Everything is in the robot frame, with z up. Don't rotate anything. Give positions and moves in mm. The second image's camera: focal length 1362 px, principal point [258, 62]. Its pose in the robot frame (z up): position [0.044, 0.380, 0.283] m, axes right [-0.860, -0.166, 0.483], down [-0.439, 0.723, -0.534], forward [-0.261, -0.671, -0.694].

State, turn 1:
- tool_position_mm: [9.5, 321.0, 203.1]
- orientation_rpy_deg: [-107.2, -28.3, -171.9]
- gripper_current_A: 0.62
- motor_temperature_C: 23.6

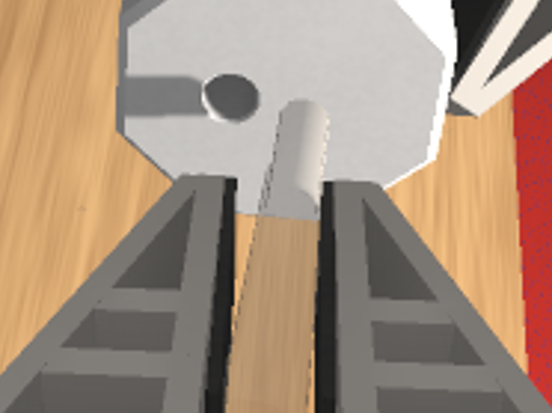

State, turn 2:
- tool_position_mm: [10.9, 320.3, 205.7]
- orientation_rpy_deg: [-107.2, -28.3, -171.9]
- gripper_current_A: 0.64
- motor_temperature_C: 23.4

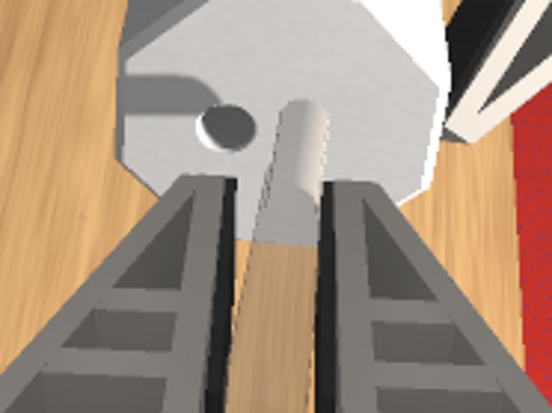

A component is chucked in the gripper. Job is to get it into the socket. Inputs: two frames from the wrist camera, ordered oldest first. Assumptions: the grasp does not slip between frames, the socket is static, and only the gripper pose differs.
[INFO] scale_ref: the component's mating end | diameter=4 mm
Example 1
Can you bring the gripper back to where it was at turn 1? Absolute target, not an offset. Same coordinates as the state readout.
[9.5, 321.0, 203.1]

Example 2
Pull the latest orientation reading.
[-107.2, -28.3, -171.9]
